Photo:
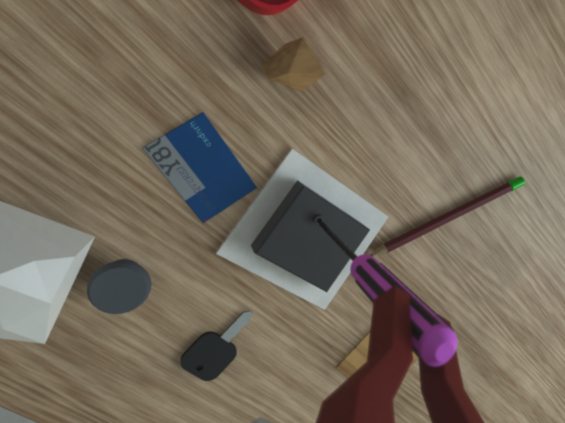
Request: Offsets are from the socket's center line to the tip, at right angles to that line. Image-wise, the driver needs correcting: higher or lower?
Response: Lower

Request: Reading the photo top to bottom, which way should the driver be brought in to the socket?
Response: Toward the bottom

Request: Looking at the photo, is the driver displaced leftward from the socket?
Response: Yes

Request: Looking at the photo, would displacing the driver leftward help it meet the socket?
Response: No

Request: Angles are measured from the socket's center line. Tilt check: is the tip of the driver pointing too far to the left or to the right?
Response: right

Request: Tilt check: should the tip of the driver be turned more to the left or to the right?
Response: left

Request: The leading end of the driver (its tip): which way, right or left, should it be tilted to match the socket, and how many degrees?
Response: Left, 2.5°

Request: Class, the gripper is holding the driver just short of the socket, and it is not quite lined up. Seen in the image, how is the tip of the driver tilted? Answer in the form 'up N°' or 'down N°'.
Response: down 2.3°

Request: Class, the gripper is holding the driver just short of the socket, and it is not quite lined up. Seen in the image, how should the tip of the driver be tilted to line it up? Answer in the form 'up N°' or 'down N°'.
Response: up 2.3°

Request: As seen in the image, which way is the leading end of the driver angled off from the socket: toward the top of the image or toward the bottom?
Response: bottom
